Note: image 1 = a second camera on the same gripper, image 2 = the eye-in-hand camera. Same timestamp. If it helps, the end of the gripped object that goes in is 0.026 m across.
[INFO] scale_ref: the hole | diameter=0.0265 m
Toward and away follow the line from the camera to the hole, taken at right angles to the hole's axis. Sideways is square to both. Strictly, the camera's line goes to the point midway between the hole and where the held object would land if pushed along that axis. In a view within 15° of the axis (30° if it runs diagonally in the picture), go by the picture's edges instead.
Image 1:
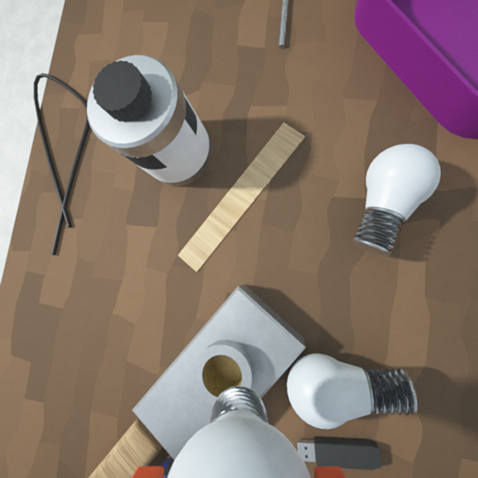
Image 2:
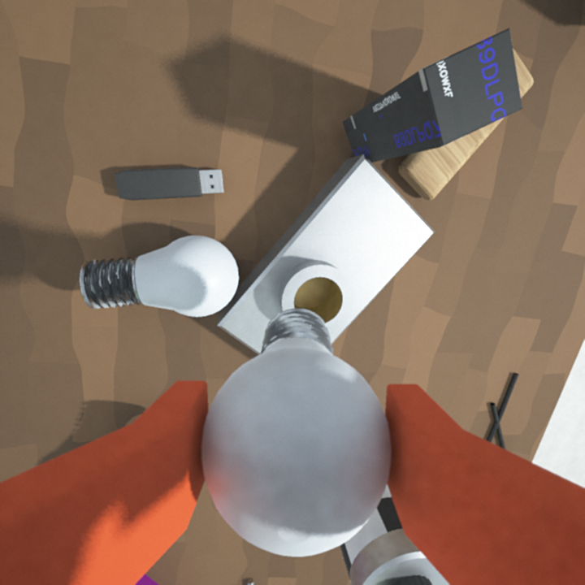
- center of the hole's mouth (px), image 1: [221, 376]
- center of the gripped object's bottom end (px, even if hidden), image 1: [238, 413]
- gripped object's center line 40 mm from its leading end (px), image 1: [238, 473]
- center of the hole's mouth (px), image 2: [318, 301]
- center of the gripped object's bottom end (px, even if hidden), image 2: [297, 337]
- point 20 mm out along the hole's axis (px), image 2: [328, 314]
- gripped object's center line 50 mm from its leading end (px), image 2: [296, 427]
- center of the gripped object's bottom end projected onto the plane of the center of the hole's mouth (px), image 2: [282, 303]
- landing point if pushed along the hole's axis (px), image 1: [251, 378]
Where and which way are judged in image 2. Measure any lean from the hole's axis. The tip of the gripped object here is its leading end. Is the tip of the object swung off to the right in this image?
Yes.
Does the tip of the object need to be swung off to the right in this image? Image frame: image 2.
No.
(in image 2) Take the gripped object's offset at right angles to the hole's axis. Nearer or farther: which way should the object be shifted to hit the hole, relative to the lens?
Farther
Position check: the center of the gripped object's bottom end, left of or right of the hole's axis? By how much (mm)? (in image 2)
left, 16.5 mm
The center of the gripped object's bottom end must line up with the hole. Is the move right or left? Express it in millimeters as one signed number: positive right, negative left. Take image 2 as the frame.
16.5
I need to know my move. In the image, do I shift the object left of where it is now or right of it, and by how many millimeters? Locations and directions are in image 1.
Left of it, 16.9 mm
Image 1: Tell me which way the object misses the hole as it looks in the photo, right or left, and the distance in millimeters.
Right, 16.9 millimeters
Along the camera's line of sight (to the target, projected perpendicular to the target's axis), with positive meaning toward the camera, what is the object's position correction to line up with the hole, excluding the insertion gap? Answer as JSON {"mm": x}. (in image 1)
{"mm": -8.5}
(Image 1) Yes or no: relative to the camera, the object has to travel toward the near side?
No
